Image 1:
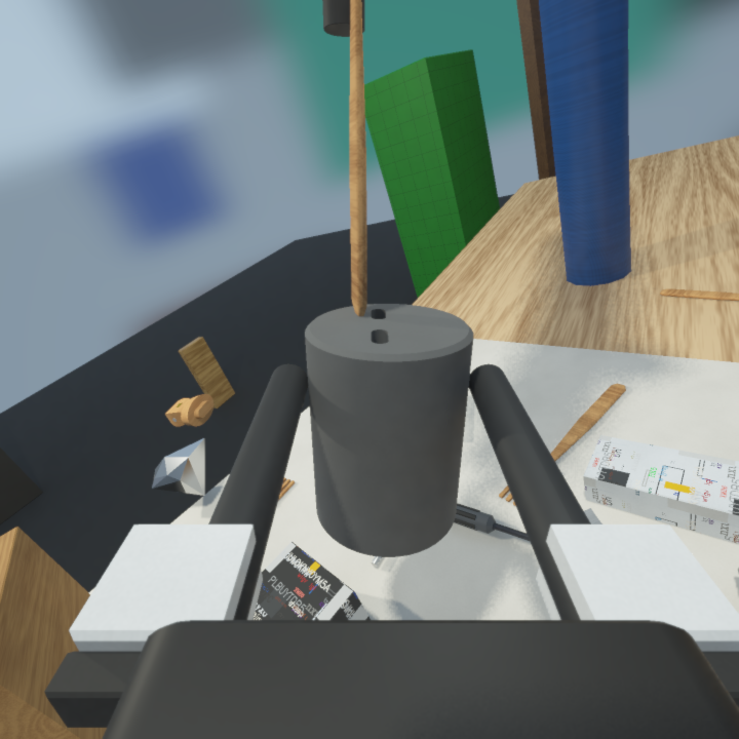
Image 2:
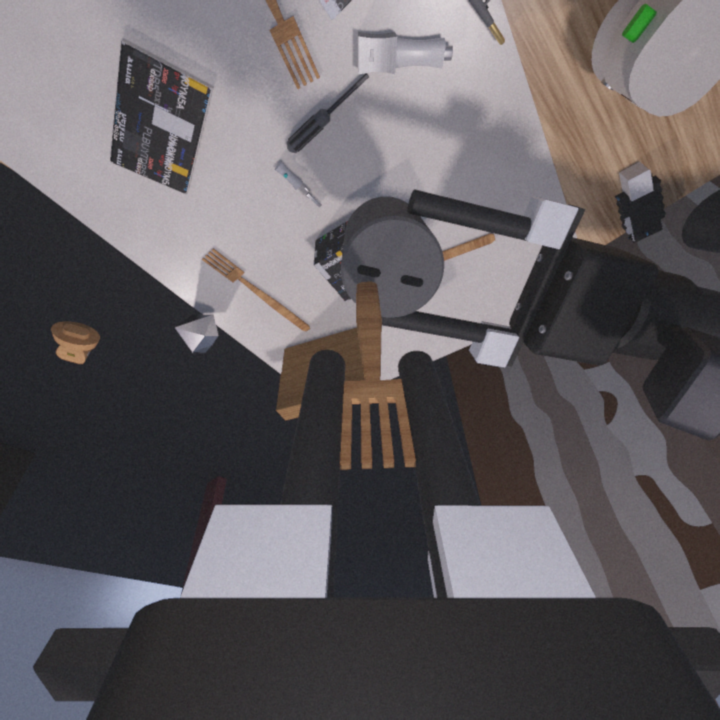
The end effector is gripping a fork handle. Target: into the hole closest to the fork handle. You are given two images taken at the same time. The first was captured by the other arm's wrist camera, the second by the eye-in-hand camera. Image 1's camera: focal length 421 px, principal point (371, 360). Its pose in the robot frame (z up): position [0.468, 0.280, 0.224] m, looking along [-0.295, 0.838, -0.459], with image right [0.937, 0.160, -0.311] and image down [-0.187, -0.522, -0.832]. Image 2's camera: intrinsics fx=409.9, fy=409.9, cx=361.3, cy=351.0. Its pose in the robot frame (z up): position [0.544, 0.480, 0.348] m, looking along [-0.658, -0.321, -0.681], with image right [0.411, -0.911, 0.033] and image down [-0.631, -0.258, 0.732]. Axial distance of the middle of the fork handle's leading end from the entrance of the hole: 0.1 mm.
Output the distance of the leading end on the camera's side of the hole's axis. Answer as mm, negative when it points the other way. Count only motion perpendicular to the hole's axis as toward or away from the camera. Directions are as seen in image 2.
-6.7

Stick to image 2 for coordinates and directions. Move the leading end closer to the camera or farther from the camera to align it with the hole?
Closer

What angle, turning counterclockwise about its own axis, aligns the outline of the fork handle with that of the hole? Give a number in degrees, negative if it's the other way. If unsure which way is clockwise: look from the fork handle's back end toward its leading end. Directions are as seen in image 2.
-15.6

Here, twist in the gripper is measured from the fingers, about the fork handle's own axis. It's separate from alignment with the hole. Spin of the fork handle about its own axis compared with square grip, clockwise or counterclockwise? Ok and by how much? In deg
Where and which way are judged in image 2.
Counterclockwise, 3.3°

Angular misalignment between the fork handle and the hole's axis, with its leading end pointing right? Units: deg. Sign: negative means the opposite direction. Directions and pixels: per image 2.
0.0
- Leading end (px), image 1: (359, 313)
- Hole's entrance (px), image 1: (378, 313)
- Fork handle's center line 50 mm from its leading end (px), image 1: (357, 159)
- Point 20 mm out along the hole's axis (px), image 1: (378, 257)
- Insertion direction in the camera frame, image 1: [0.00, 0.92, 0.39]
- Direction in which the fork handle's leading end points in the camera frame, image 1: [0.00, 0.92, 0.39]
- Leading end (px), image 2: (366, 283)
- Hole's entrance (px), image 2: (368, 271)
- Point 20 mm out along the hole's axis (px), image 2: (369, 283)
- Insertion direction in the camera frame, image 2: [-0.01, -0.47, 0.88]
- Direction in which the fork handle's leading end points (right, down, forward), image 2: [-0.01, -0.47, 0.88]
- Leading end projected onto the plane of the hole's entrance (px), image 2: (366, 283)
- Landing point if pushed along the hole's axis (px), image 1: (359, 314)
